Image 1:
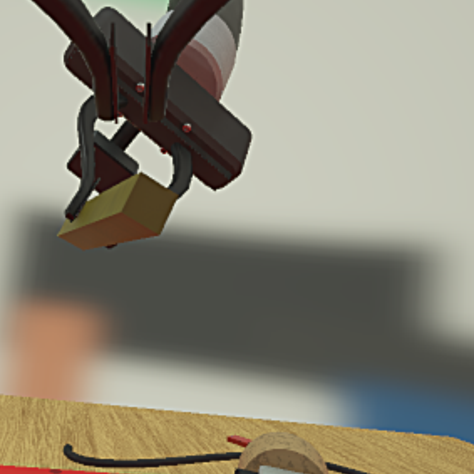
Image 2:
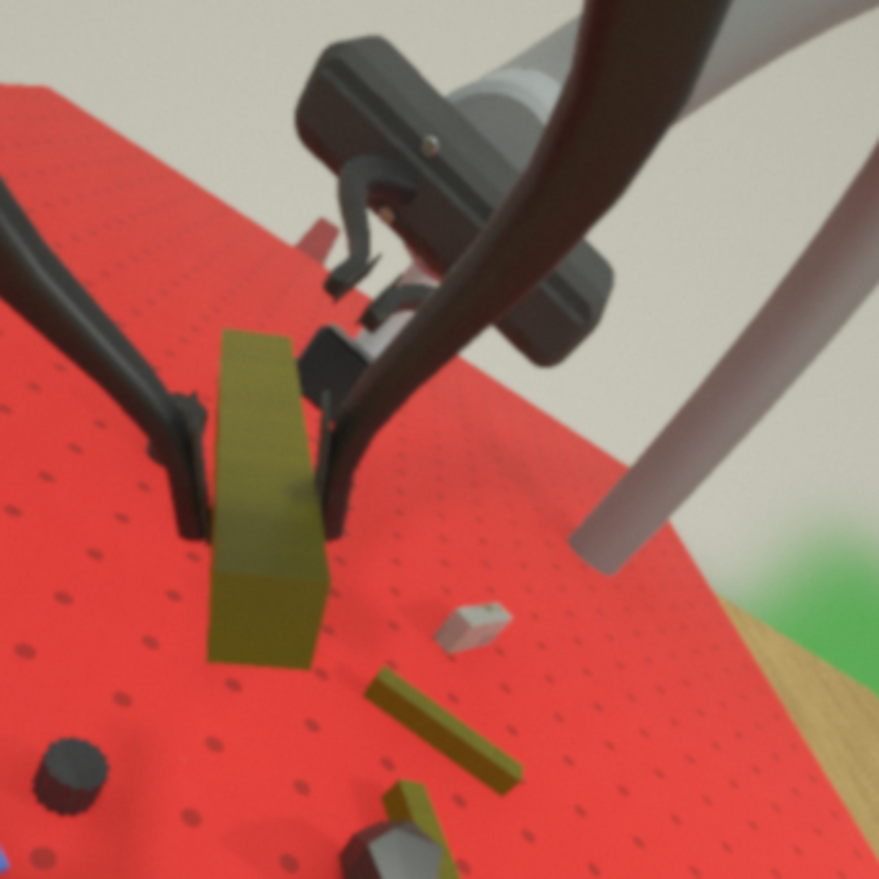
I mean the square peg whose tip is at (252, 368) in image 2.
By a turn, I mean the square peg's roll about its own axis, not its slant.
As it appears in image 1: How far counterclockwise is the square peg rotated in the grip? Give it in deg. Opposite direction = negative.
7

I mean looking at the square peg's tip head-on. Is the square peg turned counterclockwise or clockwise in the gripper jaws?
Counterclockwise

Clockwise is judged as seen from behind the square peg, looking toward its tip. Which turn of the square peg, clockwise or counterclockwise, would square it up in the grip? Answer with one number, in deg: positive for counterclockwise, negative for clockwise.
7
